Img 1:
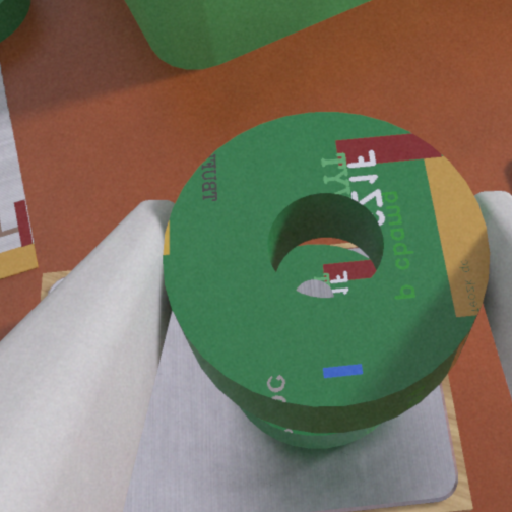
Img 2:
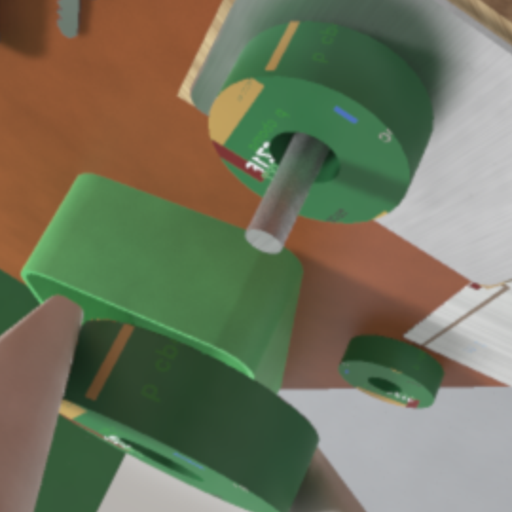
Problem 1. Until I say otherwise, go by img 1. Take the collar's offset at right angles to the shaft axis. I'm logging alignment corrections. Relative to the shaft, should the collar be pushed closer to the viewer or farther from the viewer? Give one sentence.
It should be pushed farther from the viewer.

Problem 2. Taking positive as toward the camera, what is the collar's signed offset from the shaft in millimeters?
+12.7 mm

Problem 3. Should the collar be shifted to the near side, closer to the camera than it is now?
No

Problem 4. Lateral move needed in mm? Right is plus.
-2.4 mm

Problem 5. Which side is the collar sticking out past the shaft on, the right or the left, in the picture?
right

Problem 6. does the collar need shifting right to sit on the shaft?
no
